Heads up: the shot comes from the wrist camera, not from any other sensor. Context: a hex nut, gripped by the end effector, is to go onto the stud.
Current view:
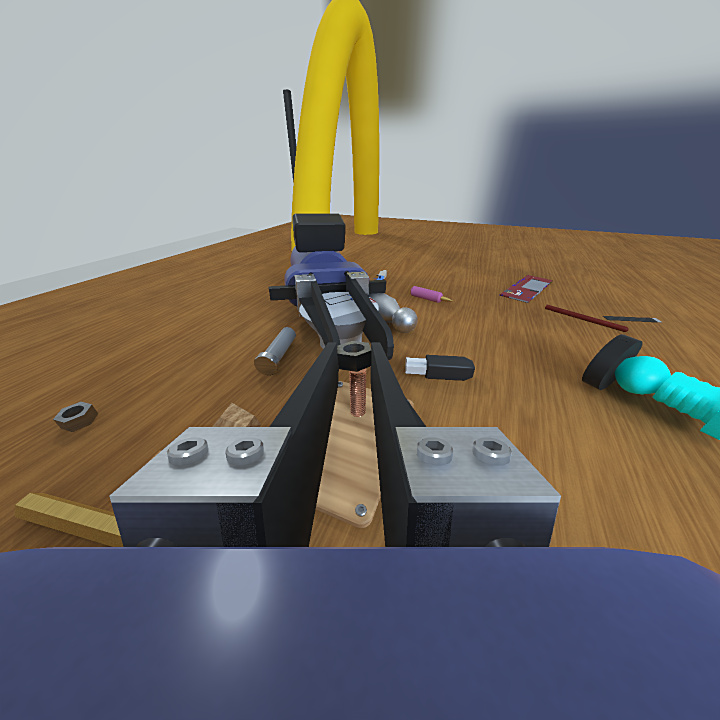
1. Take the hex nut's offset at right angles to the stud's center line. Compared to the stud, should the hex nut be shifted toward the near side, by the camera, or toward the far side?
Toward the far side, 14.2 mm.
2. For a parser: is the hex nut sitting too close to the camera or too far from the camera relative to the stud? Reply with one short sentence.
It is too close to the camera.
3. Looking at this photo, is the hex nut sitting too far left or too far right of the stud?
It's sitting too far left.
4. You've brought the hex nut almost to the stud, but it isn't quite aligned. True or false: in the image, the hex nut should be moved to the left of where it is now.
False
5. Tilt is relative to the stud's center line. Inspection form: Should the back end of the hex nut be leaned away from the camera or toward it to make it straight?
The back end should be leaned 9° toward the camera.
